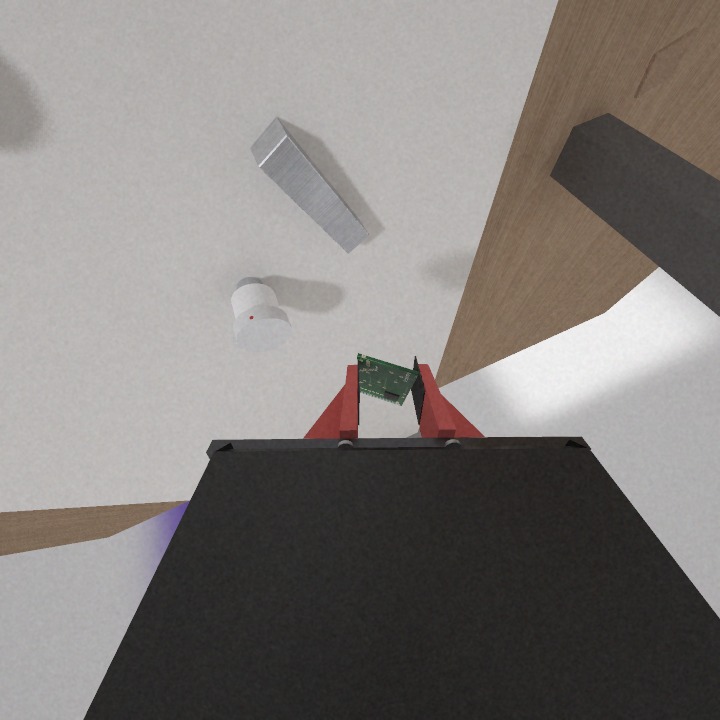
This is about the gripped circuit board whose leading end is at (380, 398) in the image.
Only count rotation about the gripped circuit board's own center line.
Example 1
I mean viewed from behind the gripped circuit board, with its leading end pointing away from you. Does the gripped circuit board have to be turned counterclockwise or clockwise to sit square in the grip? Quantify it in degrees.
19 degrees counterclockwise
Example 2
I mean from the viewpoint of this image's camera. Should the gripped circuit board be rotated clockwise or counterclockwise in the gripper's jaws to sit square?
Counterclockwise
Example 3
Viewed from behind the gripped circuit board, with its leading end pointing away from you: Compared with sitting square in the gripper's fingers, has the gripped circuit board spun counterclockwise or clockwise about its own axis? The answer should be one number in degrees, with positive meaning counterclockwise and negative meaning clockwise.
-19
